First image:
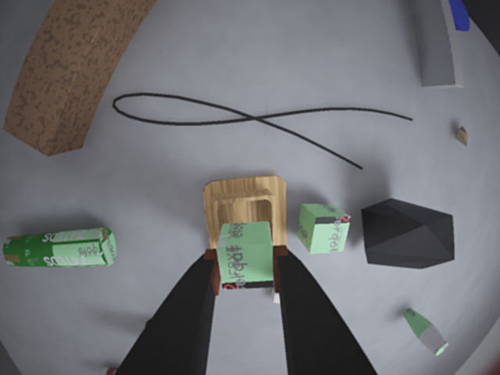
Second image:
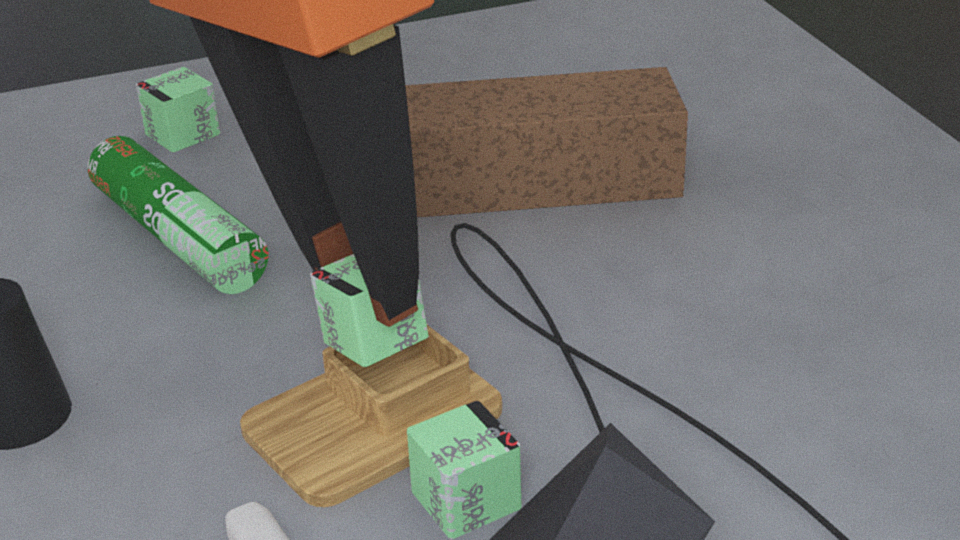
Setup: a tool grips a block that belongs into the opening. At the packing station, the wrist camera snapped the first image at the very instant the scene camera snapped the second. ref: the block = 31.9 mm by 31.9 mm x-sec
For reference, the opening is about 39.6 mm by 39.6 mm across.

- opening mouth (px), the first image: (246, 227)
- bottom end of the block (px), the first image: (246, 242)
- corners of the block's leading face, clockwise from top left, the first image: (222, 223), (268, 220), (270, 260), (226, 262)
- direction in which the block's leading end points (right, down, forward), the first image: [0.03, -0.29, 0.96]
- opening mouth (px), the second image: (395, 354)
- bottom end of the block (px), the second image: (376, 339)
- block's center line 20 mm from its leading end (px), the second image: (367, 296)
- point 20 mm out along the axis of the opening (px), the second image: (391, 315)
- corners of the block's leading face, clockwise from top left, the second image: (322, 342), (386, 312), (430, 336), (364, 368)
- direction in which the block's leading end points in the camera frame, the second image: [0.13, 0.89, 0.44]
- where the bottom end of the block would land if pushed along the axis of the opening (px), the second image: (378, 360)
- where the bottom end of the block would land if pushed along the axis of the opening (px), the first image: (244, 236)

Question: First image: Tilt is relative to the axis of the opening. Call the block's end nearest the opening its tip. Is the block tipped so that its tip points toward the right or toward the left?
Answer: Its tip points toward the right.

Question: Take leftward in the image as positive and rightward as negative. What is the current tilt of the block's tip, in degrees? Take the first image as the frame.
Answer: -9°

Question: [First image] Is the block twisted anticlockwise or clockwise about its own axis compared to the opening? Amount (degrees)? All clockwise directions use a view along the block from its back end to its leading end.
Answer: 0°

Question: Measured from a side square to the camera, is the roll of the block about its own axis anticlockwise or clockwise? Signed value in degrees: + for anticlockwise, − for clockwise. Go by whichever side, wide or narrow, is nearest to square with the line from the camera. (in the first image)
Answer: 6

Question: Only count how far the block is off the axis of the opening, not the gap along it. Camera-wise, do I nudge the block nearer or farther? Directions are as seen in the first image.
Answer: nearer

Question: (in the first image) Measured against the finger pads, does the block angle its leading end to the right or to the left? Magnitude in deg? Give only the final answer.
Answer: 0°

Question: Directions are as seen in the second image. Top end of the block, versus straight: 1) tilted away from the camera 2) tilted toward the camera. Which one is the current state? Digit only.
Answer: 1

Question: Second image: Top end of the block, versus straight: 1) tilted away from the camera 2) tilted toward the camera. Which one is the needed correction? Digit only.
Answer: 2
